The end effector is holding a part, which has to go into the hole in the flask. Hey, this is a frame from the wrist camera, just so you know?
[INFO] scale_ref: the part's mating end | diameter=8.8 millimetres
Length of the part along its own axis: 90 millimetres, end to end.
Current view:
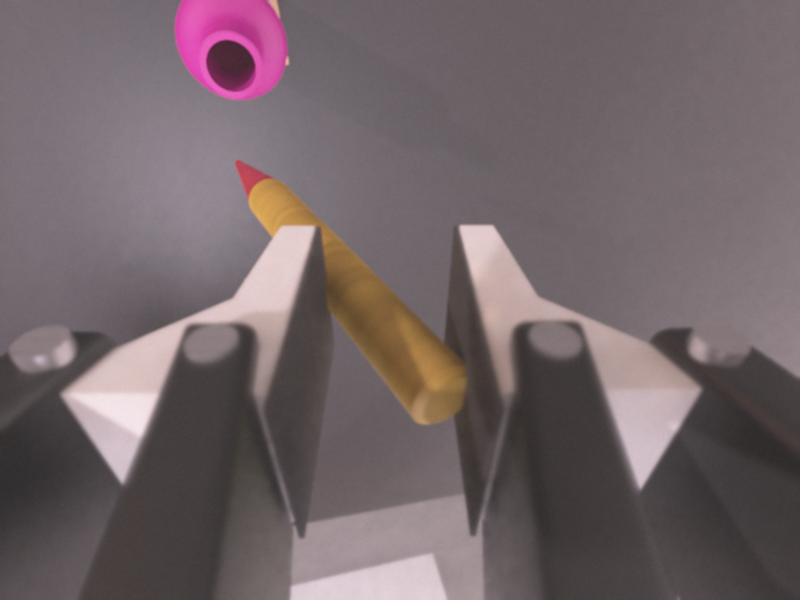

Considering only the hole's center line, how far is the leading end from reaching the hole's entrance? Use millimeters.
Can't tell exactly from nearly end-on: about 0 to 5 mm. A side view would help.
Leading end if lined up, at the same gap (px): (231, 67)
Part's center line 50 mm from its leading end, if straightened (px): (237, 267)
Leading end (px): (238, 163)
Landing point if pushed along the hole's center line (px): (238, 162)
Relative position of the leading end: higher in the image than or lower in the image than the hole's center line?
Lower
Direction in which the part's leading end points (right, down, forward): [-0.53, -0.53, 0.66]
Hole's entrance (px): (231, 66)
